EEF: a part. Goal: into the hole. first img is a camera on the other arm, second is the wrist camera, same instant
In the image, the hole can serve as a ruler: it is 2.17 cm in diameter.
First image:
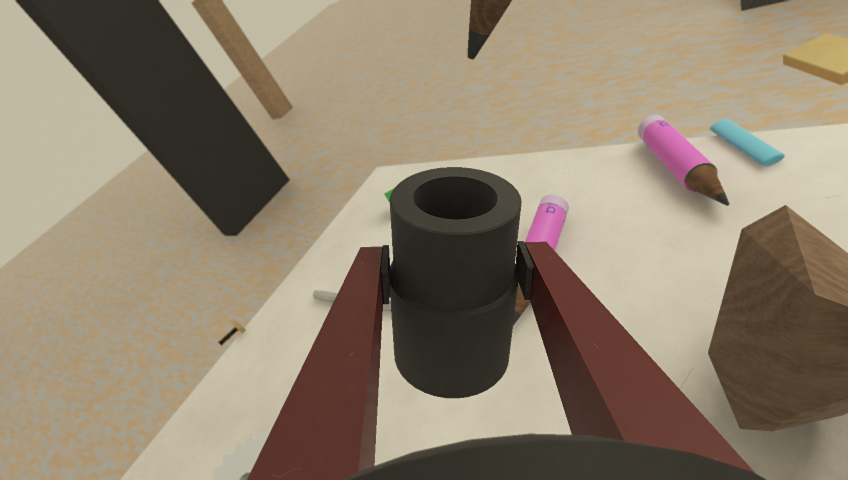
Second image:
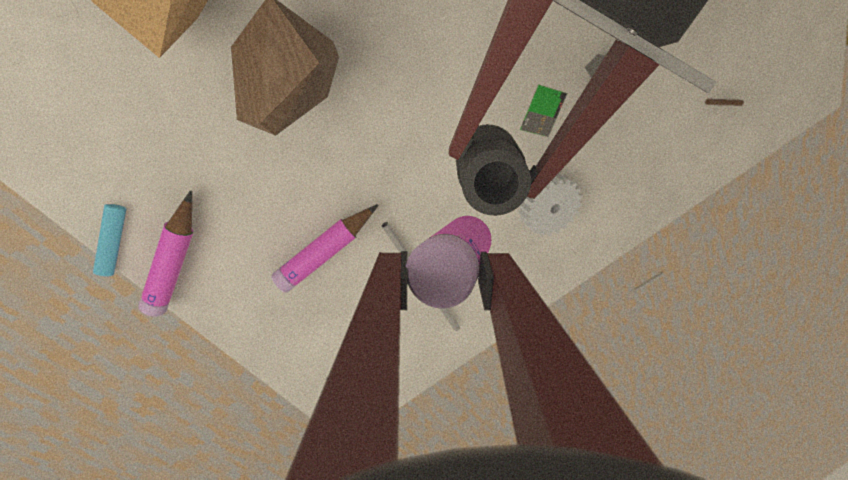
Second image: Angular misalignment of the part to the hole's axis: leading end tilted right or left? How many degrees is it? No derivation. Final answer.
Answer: right, 5 degrees

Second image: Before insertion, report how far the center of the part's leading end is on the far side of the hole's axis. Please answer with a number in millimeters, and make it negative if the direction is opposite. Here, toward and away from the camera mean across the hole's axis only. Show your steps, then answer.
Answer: The second image: leading end at [474, 231], hole at [496, 183]
The first image: leading end at [470, 57], hole at [455, 196]
Let g be the gap along the axis, d the offset away from the second image's camera, and s the offset to the right in the second image
s ≈ -15.2 mm
In the second image it looks 16.5 mm out along the axis: 0.3 g + 0.95 d + 0.09 s = 16.5
In the first image it looks 34.8 mm out along the axis: 0.86 g + 0.33 d - 0.38 s = 34.8
Solving: g = 30.2 mm, d = 9.3 mm
Answer: 9.3

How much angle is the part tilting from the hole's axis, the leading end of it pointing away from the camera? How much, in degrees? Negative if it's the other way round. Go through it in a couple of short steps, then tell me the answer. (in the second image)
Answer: Leading end at [474, 231]
50 mm back along its center line: [461, 247]
If it were straight, that would be at [482, 283]
The difference has a component of 37.2 px toward the camera
At about 2.57 px/mm, that's 37.2 / 2.57 = 14.5 mm
Its rear end leans asin(14.5 / 50) = 17° that way, so its leading end points away from the camera
Answer: 17

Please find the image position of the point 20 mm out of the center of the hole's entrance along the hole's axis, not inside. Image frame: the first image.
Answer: [457, 122]

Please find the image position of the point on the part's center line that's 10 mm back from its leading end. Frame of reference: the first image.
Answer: [483, 18]

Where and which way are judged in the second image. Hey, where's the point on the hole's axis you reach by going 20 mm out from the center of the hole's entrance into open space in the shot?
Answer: [500, 196]

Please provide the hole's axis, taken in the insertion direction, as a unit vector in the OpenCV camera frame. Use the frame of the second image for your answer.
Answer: [0.03, -0.39, 0.92]

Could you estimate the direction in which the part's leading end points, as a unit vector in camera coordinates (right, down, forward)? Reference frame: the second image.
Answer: [0.19, -0.13, 0.97]

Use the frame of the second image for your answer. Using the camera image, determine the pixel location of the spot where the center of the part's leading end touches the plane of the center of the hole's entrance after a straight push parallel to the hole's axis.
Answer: [470, 208]

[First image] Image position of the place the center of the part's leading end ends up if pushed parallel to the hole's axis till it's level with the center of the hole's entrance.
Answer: [466, 165]

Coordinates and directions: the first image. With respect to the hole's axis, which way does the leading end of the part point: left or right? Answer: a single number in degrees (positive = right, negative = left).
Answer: -16
